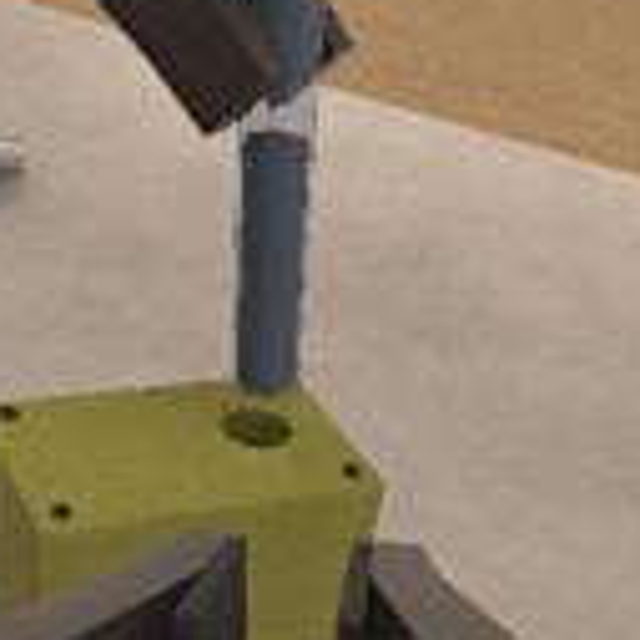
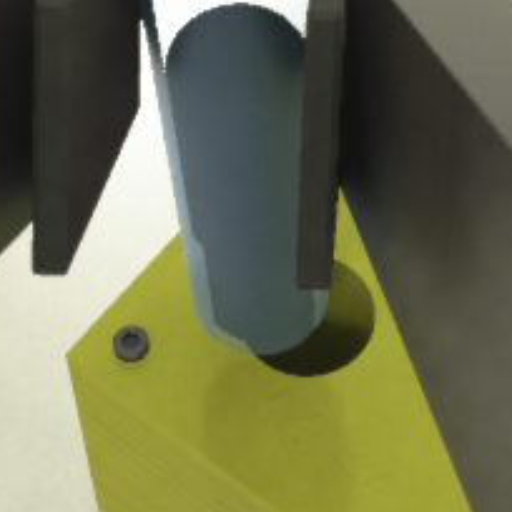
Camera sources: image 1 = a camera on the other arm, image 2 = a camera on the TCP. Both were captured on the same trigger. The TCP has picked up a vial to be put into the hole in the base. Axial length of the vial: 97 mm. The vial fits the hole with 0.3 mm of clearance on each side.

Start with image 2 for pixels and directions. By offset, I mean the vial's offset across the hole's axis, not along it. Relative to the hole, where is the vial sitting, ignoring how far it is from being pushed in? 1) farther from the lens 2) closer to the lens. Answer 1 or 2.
2
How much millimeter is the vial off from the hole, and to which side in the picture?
5 mm to the left
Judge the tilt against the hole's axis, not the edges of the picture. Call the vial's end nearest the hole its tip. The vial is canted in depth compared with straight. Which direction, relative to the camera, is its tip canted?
Away from the camera
